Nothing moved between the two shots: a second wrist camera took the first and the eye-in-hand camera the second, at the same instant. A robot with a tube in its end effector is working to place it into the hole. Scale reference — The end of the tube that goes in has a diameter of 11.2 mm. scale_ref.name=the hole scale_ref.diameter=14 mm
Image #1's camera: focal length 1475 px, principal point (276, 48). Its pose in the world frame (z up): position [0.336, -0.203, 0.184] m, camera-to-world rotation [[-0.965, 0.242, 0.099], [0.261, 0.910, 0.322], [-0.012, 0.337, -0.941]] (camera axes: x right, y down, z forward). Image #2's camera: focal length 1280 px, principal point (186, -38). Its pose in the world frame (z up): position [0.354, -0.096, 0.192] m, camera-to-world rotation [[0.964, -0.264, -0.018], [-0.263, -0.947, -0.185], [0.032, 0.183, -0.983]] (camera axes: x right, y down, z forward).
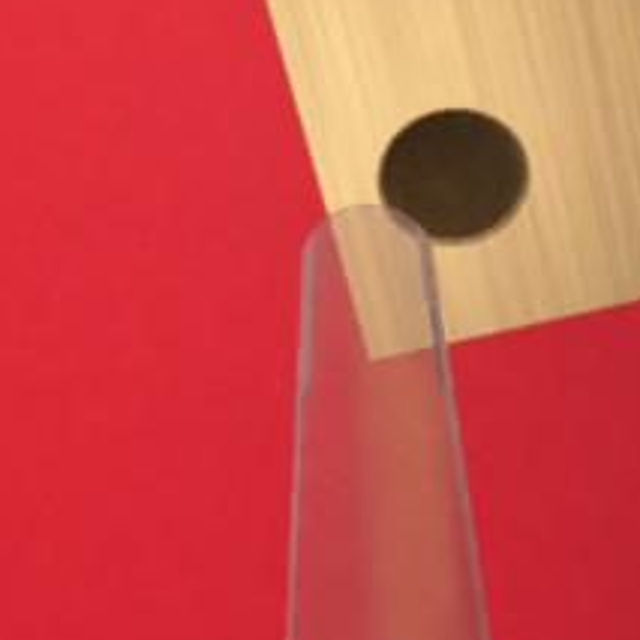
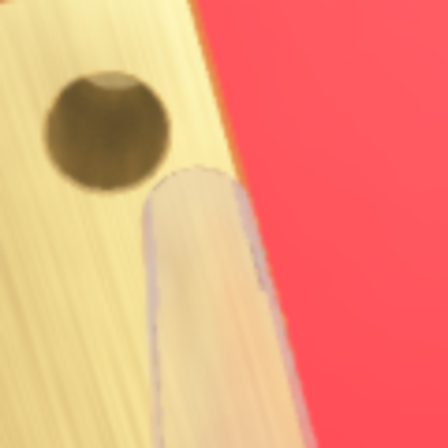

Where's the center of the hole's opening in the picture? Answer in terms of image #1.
(453, 178)

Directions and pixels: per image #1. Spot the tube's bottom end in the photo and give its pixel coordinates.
(367, 259)

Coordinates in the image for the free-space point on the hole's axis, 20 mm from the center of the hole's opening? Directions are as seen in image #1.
(477, 276)

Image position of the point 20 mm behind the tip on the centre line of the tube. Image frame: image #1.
(374, 384)

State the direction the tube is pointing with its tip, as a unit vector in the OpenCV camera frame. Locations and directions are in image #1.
[0.04, -0.32, 0.95]

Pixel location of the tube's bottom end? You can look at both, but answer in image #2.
(196, 216)

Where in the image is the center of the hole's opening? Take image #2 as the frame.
(107, 133)

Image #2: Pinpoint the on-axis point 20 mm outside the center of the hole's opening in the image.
(101, 196)

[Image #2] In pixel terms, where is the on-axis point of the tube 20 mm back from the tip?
(211, 310)

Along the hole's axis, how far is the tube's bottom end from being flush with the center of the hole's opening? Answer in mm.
20.6 mm

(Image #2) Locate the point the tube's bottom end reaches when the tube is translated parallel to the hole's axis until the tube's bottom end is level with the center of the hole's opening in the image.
(189, 148)

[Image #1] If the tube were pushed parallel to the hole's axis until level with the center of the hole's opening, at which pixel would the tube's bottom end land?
(358, 160)

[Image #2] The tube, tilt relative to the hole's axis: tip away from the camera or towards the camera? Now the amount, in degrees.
1 deg towards

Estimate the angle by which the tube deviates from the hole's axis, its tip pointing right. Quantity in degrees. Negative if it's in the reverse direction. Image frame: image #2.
-1

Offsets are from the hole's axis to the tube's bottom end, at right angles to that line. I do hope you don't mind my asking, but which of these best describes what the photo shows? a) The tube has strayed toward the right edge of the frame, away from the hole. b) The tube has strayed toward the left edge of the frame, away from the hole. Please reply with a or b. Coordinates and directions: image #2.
a

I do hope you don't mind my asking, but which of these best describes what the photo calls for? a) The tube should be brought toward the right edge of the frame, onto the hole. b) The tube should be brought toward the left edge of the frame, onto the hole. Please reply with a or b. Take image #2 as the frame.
b

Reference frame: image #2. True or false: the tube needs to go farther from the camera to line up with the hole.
False

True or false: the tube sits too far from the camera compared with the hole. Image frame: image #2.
True

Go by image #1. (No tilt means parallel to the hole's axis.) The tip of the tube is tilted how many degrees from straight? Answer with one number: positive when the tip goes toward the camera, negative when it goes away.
-2°

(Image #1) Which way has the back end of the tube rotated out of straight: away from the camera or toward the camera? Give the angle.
Toward the camera, 2°
